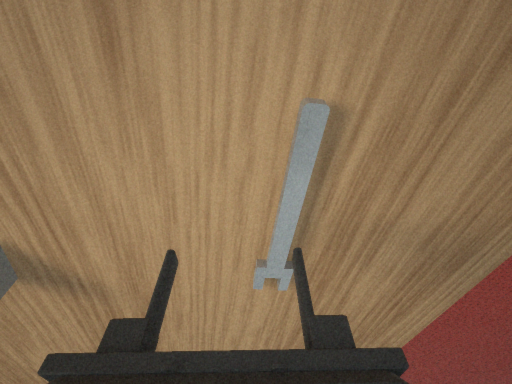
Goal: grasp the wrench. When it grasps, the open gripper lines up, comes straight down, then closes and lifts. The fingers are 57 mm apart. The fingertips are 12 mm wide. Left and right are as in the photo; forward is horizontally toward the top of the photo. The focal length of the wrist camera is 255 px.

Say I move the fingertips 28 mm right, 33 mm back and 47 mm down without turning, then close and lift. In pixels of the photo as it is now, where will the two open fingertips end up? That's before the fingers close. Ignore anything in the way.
[239, 232] and [318, 231]

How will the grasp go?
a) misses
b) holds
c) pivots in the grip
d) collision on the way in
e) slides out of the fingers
b

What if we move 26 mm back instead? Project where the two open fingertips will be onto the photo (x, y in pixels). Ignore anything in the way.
[185, 286] and [288, 284]

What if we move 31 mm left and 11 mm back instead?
[121, 271] and [231, 269]

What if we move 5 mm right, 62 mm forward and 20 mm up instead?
[137, 176] and [340, 173]
